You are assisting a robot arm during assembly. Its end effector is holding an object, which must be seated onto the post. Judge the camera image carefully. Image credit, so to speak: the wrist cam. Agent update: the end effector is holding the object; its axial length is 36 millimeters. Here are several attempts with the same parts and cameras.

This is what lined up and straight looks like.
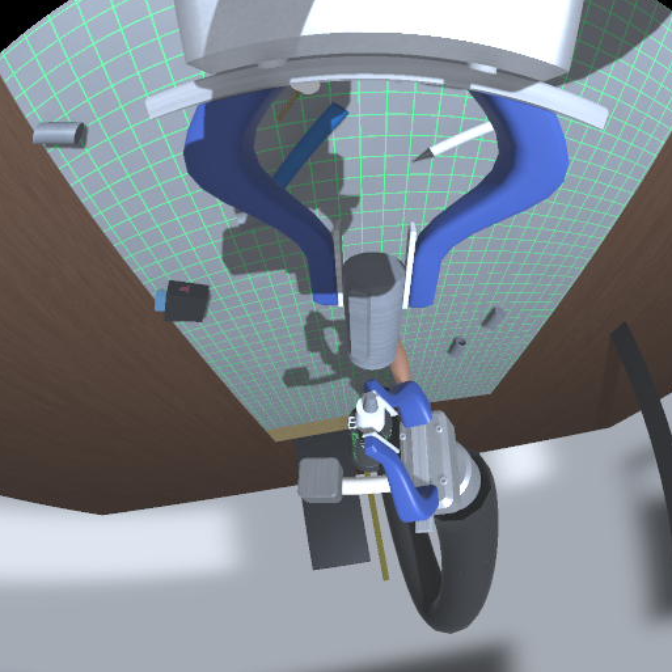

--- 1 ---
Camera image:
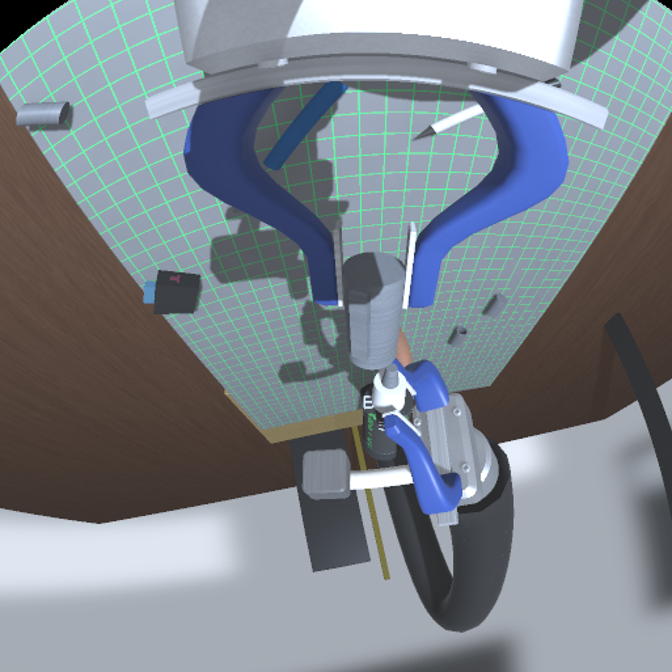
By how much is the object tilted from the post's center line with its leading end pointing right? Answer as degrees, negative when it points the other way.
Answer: 0.0

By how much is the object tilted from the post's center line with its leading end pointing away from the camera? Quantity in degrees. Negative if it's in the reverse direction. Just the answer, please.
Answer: 0.0

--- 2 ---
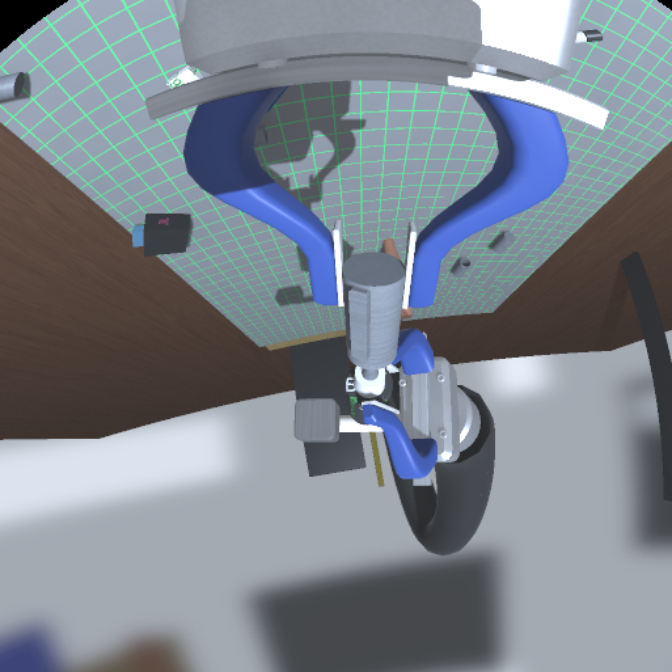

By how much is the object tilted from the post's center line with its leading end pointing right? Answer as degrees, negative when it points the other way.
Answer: +2.0

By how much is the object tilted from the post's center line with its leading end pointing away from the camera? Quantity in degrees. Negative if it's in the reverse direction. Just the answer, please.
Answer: -16.5

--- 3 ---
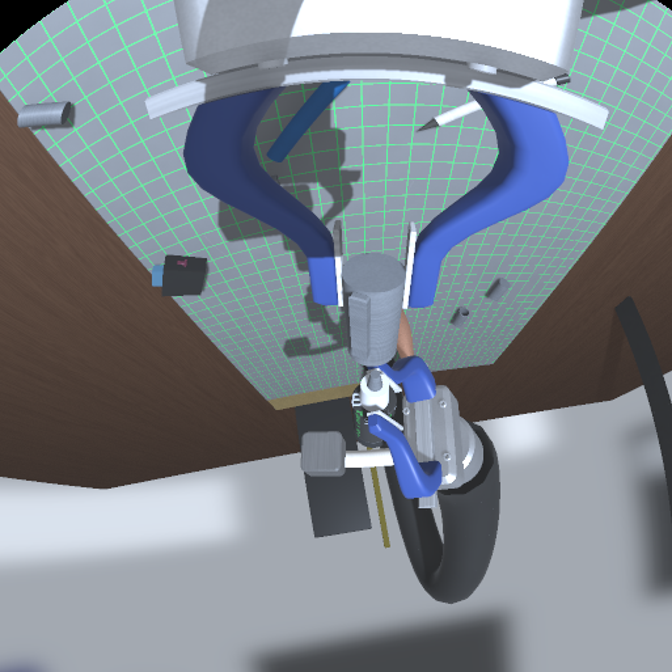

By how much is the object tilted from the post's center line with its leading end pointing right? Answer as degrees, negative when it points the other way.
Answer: 0.0

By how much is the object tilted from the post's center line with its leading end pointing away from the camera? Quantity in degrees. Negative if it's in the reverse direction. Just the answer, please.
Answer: 0.0

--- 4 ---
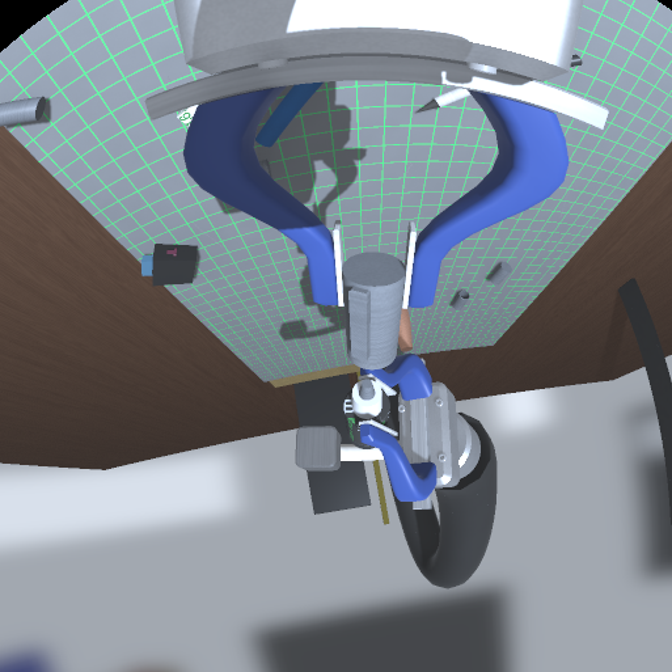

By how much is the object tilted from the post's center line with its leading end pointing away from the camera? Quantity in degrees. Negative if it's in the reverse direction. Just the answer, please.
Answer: -10.0

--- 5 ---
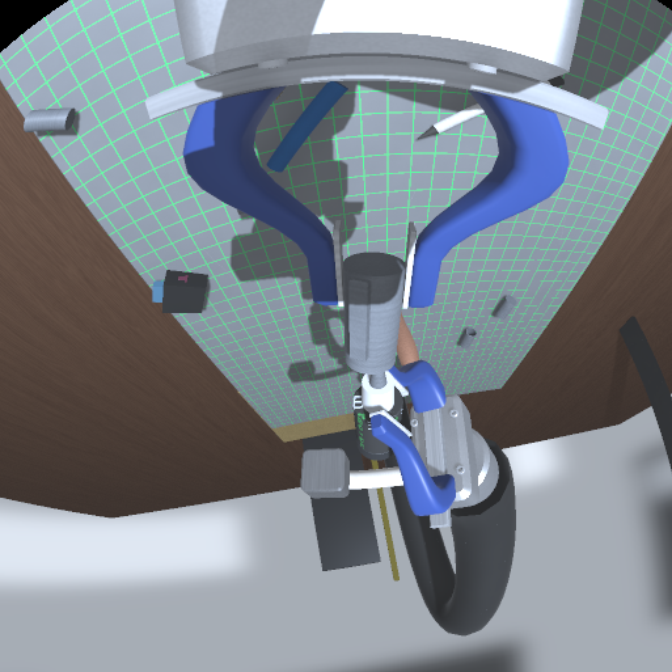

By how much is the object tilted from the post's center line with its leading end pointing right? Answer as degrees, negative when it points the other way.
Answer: -3.0

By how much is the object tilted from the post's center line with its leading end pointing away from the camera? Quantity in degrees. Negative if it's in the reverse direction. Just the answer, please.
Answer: -9.8

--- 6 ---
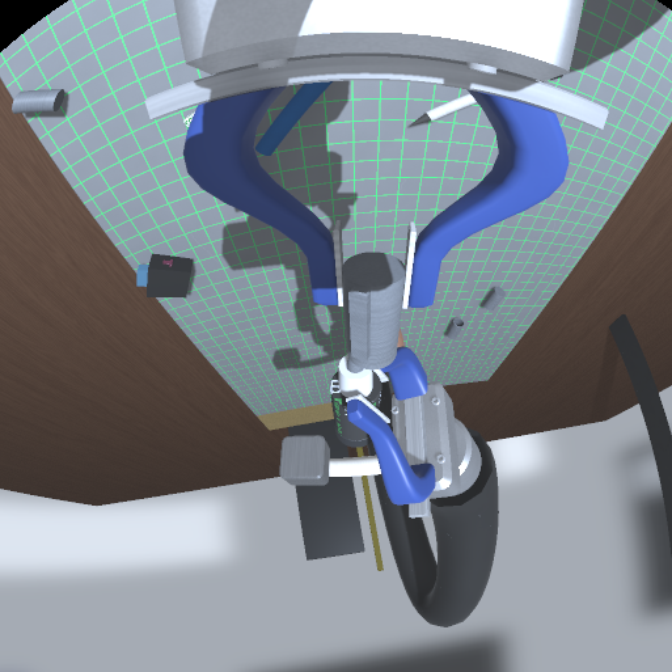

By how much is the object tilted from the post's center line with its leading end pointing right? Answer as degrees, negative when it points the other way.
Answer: +0.9

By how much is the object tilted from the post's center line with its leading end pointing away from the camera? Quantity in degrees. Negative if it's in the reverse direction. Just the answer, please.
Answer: -1.6

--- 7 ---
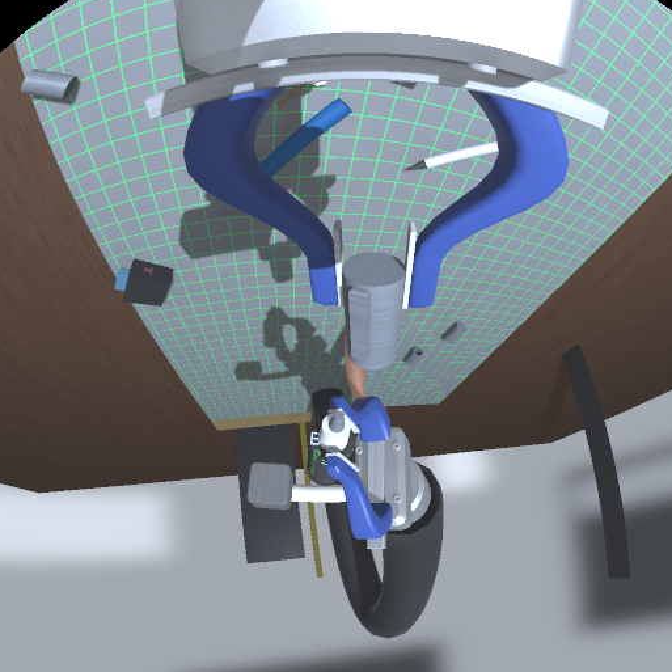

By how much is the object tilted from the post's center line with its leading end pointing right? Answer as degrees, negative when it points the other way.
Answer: +11.1
